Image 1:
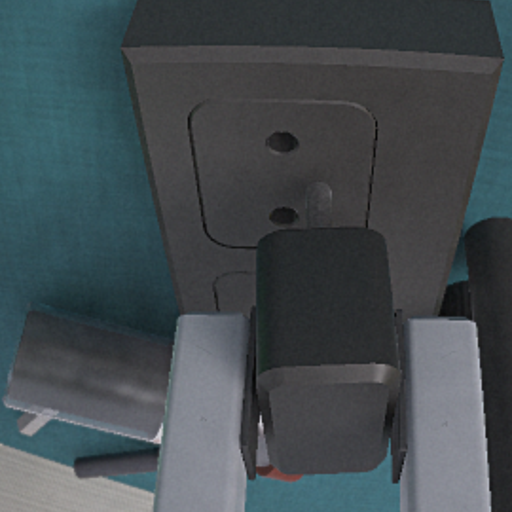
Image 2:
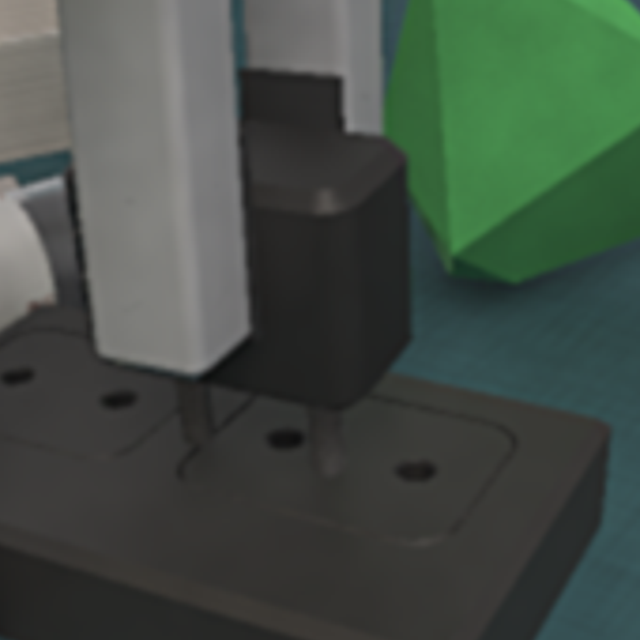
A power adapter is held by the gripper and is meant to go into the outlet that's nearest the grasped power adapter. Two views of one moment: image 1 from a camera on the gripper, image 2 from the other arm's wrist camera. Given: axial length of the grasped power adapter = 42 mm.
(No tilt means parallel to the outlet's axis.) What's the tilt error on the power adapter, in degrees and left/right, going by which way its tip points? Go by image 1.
4° left

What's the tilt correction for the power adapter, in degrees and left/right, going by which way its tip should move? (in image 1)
4° right

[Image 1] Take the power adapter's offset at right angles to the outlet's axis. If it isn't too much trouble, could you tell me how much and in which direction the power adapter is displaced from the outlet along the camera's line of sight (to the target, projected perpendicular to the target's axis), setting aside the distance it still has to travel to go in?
9.1 mm away from the camera

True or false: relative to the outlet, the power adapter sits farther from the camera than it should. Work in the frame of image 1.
True

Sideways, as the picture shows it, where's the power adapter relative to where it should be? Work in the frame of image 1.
Too far right
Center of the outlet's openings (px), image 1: [283, 182]
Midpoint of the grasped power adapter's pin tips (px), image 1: [318, 222]
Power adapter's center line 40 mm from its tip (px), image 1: [328, 420]
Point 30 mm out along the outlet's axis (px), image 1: [272, 326]
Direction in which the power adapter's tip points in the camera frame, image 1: [-0.04, -0.85, 0.52]
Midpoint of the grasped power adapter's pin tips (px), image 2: [262, 453]
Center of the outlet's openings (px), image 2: [349, 454]
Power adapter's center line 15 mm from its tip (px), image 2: [252, 354]
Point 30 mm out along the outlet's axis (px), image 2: [343, 241]
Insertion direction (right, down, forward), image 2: [0.03, 0.80, 0.60]
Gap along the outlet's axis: 1.2 mm
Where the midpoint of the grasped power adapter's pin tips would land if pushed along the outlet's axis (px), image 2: [263, 461]
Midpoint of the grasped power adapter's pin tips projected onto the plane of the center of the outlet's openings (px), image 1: [318, 217]

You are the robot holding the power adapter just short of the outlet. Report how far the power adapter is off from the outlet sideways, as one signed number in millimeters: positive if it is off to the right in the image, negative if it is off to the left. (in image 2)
-11.2 mm

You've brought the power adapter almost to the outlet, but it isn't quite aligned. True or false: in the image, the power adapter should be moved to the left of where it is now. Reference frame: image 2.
False
